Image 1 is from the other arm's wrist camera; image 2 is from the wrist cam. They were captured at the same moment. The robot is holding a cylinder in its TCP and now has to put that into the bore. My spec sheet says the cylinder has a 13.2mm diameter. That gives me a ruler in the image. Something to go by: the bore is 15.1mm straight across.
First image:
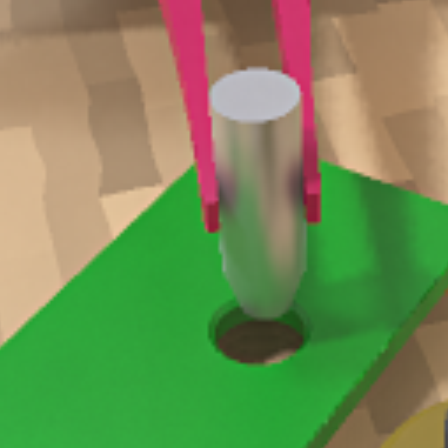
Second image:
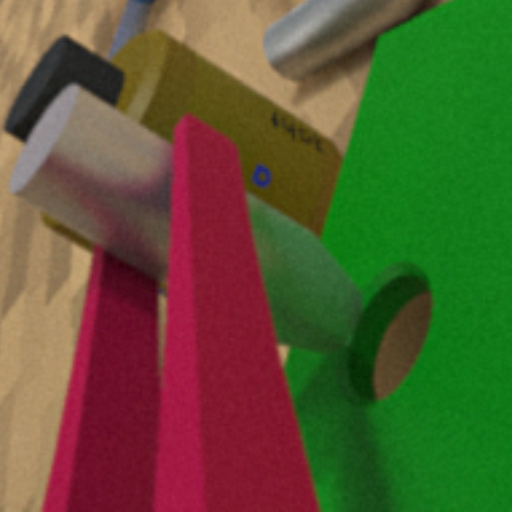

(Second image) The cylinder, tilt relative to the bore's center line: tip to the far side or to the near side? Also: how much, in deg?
0 degrees
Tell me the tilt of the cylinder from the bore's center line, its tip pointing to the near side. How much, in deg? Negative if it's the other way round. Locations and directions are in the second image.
0
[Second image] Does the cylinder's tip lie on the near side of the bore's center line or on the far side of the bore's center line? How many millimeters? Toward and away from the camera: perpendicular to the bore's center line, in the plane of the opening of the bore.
0 mm
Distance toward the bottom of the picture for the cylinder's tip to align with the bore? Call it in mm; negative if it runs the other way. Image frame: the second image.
-1
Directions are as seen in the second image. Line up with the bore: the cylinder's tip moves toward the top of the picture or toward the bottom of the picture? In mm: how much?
1 mm up
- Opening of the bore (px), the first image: (259, 328)
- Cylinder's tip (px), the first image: (265, 301)
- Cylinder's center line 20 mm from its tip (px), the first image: (260, 206)
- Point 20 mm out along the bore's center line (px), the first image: (254, 235)
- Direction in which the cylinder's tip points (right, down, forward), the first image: [0.03, 0.74, 0.67]
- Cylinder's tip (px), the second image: (338, 318)
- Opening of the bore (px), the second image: (382, 331)
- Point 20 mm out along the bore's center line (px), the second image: (243, 246)
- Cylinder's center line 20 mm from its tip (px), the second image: (197, 232)
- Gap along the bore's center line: 5 mm
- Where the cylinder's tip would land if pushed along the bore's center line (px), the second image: (375, 341)
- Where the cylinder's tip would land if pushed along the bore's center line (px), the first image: (267, 325)
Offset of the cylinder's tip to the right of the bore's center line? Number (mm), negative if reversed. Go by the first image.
+1
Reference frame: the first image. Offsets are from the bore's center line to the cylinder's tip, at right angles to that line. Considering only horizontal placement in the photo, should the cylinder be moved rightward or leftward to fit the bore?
It should be moved leftward.
